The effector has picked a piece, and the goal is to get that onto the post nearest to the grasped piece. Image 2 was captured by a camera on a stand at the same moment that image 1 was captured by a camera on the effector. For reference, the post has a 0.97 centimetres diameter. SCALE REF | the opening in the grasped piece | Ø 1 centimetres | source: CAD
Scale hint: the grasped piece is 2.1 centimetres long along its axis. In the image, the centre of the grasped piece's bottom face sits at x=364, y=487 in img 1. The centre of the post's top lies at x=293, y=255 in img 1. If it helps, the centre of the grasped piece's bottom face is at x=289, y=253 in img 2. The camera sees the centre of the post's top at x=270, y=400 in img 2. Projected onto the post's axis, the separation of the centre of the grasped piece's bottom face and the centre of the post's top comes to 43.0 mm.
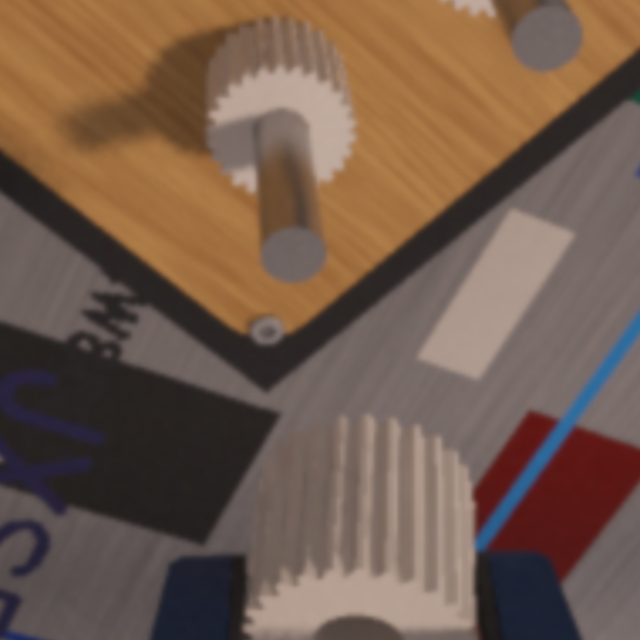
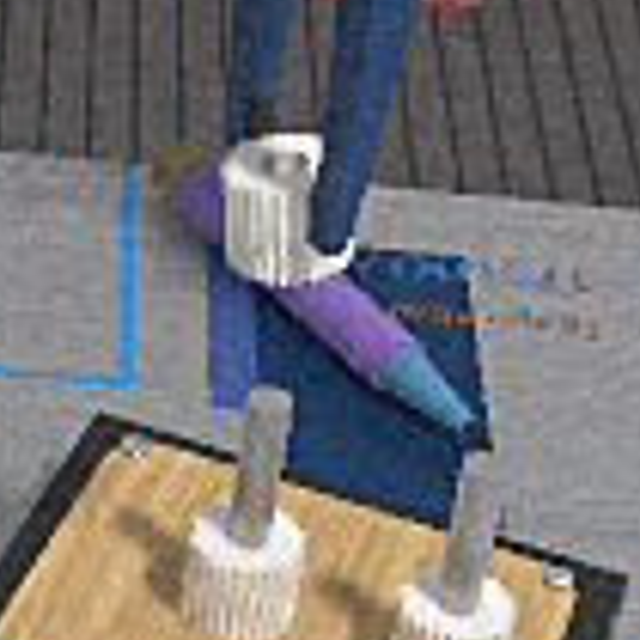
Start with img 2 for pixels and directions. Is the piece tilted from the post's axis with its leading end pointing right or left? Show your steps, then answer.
Leading end at x=289, y=253
20 mm back along its center line: x=286, y=167
If it were straight, that would be at x=303, y=170
The difference has a component of 17.5 px left
At about 4.99 px/mm, that's 17.5 / 4.99 = 3.5 mm
Its tail end leans asin(3.5 / 20) = 10° that way, so its leading end points right
Answer: right
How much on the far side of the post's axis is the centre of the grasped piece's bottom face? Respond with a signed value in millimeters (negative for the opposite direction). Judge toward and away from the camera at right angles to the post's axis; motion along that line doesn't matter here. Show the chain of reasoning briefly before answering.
Img 2: leading end at x=289, y=253, post at x=270, y=400
Img 1: leading end at x=364, y=487, post at x=293, y=255
Let g be the gap along the axis, d the offset away from img 2's camera, and s the offset to the right in img 2
s ≈ -0.9 mm
In img 2 it looks 30.1 mm out along the axis: 0.81 g + 0.59 d = 30.1
In img 1 it looks 28.5 mm out along the axis: 0.56 g - 0.5 d - 0.66 s = 28.5
Solving: g = 42.9 mm, d = -7.8 mm
Answer: -7.8
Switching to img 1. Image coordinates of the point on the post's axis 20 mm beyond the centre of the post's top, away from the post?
x=301, y=338
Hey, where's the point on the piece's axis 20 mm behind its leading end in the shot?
x=358, y=634
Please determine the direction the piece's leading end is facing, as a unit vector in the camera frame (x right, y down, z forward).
[0.07, -0.60, 0.80]
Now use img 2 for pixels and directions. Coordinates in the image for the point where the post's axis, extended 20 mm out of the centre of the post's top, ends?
x=282, y=323
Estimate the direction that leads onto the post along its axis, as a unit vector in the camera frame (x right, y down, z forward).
[-0.11, 0.83, 0.55]
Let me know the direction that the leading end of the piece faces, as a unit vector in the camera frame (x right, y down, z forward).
[0.06, 0.86, 0.50]
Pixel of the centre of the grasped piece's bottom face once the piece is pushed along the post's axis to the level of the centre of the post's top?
x=262, y=421
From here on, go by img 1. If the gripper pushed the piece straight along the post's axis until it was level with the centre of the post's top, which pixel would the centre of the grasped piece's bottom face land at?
x=335, y=282
